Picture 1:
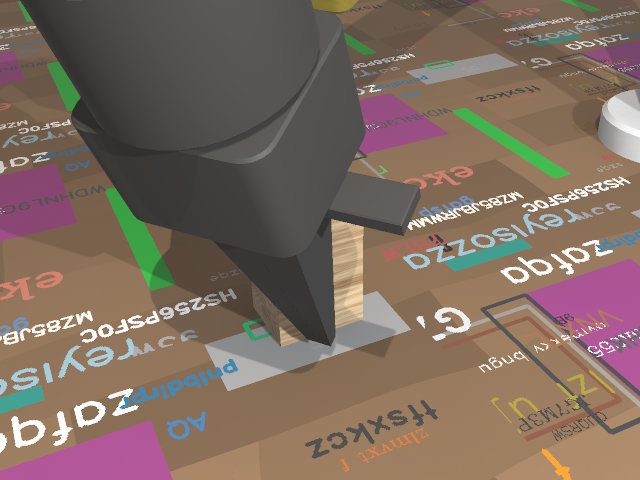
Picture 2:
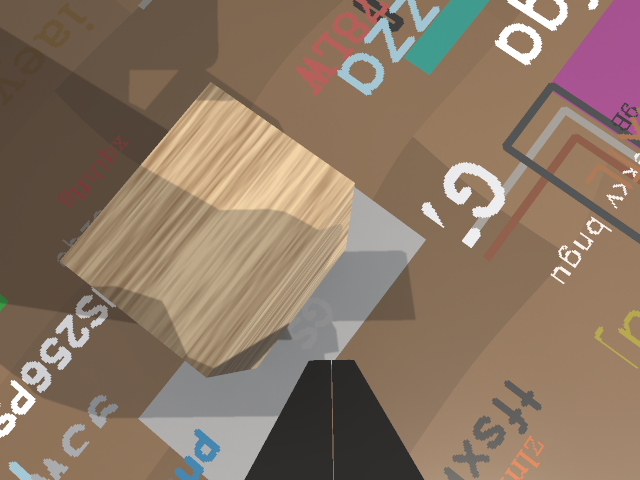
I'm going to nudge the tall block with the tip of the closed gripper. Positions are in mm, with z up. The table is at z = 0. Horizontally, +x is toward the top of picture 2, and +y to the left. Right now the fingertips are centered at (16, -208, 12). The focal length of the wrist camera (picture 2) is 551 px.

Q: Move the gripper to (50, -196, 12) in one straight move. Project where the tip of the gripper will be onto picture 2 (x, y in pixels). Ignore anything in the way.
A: (286, 240)

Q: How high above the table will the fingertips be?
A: 12 mm

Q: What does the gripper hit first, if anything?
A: The tall block

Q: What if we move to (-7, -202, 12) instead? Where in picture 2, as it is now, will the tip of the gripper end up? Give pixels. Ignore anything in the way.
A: (307, 460)
